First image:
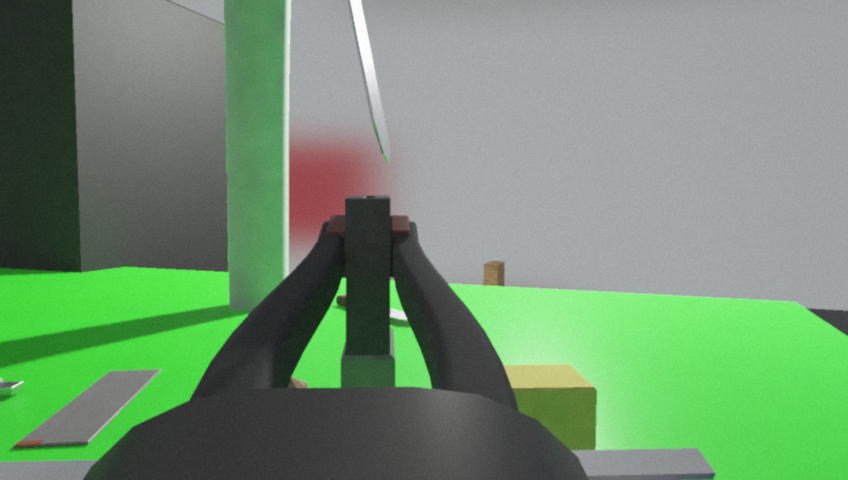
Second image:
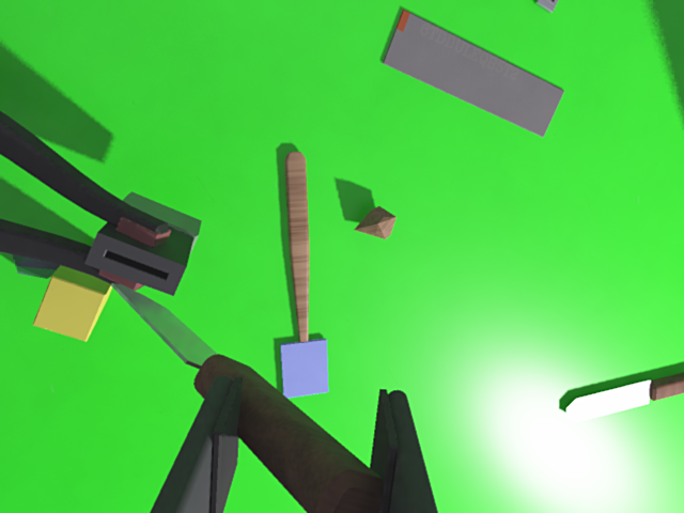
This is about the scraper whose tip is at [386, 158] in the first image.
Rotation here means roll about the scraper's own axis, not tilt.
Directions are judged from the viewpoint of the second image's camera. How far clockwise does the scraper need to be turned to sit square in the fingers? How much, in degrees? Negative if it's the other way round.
-31

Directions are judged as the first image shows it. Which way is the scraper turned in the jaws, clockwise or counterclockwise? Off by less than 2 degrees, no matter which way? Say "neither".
Counterclockwise

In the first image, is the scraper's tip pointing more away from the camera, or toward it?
Toward

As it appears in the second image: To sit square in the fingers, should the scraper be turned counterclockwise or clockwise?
Counterclockwise

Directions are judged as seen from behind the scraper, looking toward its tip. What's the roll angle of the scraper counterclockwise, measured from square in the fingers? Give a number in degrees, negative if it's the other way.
-31
